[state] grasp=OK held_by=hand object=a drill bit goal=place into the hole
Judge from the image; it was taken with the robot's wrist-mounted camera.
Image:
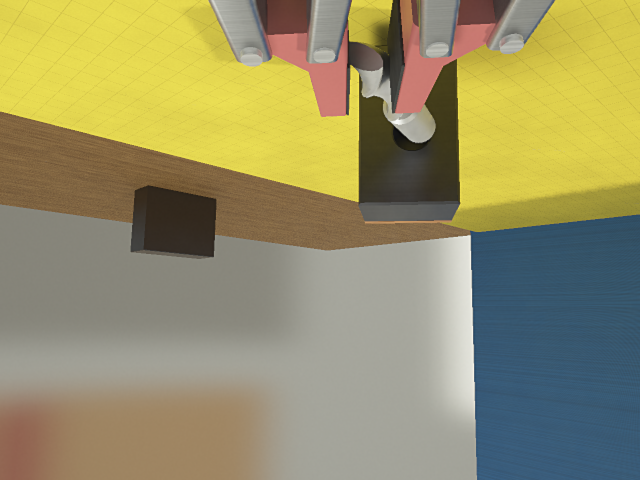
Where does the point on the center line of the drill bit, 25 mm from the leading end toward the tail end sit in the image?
(409, 114)

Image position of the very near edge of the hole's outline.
(410, 149)

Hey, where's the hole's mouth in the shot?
(412, 131)

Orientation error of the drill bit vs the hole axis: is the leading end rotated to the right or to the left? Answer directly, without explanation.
right

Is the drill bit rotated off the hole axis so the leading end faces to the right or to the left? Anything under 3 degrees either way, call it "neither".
right

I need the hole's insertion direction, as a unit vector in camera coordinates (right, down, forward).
[0.16, 0.15, 0.98]

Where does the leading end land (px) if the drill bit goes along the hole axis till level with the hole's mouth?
(419, 136)

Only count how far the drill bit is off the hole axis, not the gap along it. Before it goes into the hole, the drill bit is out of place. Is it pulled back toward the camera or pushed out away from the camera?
Pulled back

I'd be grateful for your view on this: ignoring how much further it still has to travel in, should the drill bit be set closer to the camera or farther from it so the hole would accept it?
farther

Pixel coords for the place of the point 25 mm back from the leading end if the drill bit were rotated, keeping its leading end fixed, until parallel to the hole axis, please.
(422, 102)

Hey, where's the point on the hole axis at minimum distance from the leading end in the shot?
(412, 122)

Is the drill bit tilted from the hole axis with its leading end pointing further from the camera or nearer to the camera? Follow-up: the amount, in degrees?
further, 10 degrees

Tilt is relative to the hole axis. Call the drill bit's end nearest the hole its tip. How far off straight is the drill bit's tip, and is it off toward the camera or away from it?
10°, away from the camera

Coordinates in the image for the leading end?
(420, 127)

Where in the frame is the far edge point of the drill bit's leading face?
(420, 115)
